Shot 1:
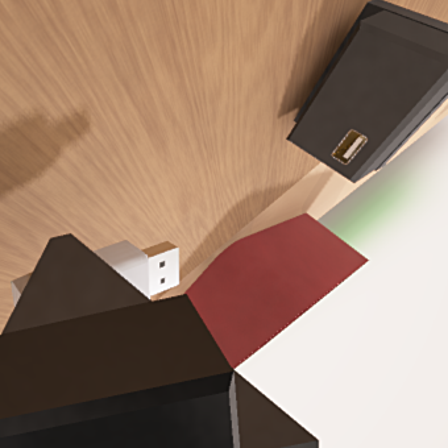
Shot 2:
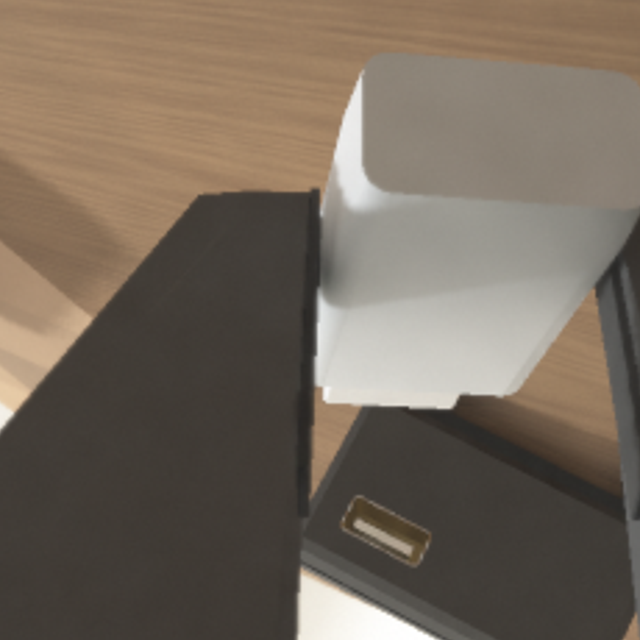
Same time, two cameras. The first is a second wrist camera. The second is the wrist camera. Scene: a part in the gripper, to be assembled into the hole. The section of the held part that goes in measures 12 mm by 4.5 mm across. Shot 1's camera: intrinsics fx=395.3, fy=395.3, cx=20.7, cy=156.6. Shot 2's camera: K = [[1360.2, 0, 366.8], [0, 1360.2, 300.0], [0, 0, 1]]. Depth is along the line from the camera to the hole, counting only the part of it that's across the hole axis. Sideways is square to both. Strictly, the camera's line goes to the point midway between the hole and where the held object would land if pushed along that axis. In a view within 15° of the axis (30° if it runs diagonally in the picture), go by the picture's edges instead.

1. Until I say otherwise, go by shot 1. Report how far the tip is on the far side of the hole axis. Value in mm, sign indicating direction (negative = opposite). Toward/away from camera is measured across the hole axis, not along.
0

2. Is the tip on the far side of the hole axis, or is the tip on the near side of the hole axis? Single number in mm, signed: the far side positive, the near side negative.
0

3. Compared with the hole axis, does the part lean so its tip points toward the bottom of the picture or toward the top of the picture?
Down

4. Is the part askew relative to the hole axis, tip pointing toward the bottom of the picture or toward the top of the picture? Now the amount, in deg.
9° down

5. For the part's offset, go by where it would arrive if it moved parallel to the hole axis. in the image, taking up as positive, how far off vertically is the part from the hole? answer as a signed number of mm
-2 mm

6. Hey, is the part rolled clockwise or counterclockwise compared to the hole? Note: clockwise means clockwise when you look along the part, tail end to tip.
Counterclockwise

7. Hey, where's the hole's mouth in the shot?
(348, 147)

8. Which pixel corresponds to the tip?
(173, 262)

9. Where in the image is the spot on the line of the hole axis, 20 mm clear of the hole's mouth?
(313, 168)

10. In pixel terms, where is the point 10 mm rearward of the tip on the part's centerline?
(144, 273)

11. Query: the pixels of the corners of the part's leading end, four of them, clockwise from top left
(167, 240), (179, 247), (179, 284), (167, 276)

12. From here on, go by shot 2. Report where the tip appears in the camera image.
(388, 383)

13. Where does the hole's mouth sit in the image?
(386, 530)

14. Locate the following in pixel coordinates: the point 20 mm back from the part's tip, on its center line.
(428, 298)

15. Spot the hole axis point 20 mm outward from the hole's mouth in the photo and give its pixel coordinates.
(387, 505)

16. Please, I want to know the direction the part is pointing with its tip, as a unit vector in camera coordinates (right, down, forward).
[-0.14, 0.40, 0.91]

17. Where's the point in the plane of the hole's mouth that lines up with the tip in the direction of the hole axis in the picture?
(380, 541)

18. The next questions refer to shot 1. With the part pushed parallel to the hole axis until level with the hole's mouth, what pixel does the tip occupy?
(353, 150)

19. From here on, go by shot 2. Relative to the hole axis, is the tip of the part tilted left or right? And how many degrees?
8° left

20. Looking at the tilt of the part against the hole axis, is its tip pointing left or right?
Left

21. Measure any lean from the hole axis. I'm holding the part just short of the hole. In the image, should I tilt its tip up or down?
Up

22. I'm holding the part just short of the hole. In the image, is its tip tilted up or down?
Down
